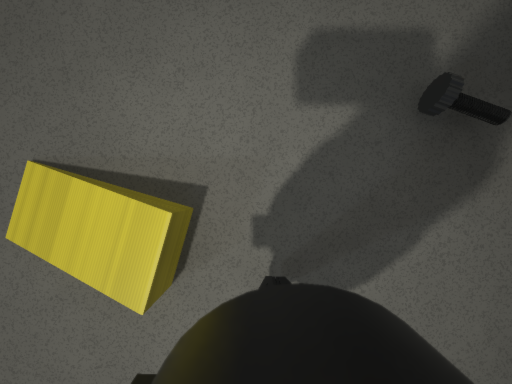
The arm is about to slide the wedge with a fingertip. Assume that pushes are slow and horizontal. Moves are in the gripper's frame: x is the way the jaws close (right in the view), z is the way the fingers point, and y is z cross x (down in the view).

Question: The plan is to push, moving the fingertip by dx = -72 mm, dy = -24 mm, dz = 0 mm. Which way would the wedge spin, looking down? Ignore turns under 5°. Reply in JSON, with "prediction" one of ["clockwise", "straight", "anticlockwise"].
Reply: {"prediction": "straight"}

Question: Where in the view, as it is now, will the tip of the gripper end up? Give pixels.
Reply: (165, 247)

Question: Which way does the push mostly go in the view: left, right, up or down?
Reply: left

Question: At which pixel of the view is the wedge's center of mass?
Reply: (111, 232)

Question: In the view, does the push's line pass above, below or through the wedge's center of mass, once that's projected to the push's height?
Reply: Through it
